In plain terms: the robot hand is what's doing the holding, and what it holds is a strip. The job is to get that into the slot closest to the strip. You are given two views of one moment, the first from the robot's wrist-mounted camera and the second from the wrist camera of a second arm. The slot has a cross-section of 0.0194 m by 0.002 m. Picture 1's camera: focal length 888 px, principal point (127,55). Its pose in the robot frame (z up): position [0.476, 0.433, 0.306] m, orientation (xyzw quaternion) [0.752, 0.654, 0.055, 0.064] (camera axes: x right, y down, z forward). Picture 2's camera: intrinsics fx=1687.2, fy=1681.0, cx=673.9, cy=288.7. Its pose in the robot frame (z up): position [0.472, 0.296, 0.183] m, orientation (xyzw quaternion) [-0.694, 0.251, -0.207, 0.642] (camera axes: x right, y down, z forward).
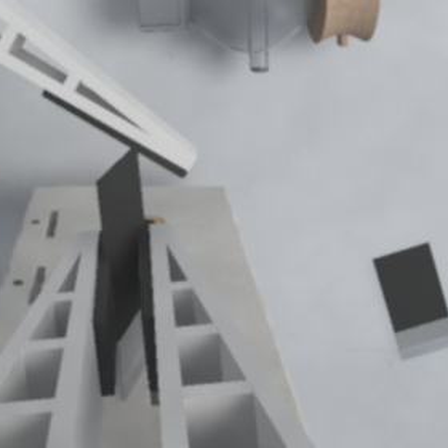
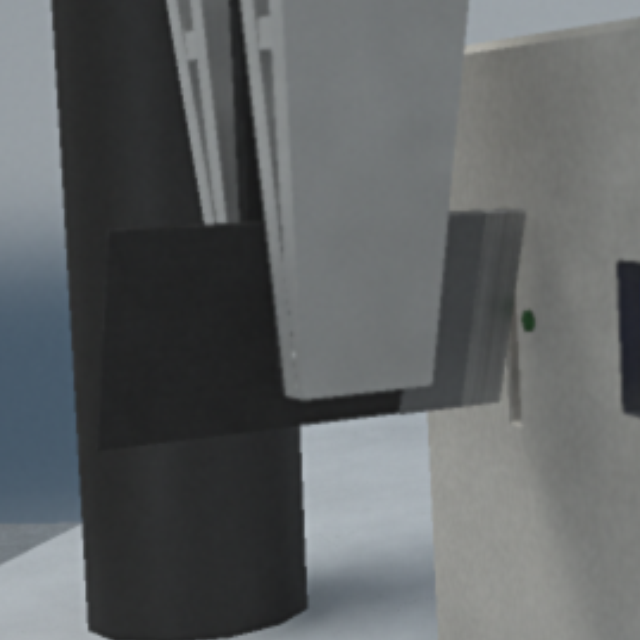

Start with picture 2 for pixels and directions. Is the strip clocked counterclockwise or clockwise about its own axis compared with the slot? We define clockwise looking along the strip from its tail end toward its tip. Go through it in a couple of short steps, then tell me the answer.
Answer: Across its tip, its midline runs from (497,400) to (523,209)
Matched to the slot, that would run from (513,408) to (506,204)
So it's rolled about 18° clockwise
Answer: clockwise
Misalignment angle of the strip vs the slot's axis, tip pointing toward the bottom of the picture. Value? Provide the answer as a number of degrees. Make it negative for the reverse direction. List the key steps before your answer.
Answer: Tip at (510,306)
30 mm back along its center line: (180,335)
If it were straight, that would be at (169,336)
The difference has a component of 0.1 px toward the top of the picture
At about 12.49 px/mm, that's 0.1 / 12.49 = 0.0 mm
Its tail end leans asin(0.0 / 30) = 0° that way
Answer: 0
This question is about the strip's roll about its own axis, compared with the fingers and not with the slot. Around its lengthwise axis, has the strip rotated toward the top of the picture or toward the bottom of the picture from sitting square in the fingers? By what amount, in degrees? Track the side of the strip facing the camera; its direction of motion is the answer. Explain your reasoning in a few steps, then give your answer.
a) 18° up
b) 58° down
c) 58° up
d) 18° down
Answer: Across its tip, its midline runs from (497,400) to (523,209)
Square in the fingers, that would run from (513,408) to (506,204)
So it's rolled about 18° toward the bottom of the picture
Answer: d
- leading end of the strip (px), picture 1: (140,370)
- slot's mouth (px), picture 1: (155,372)
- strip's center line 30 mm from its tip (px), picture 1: (121,198)
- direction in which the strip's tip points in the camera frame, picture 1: [0.10, 0.98, 0.18]
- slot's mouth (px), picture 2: (510,317)
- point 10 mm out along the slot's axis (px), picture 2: (407,326)
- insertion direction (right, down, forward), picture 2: [0.86, -0.07, 0.50]
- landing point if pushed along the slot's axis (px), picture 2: (522,305)
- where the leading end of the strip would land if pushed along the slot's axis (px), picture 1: (140,376)
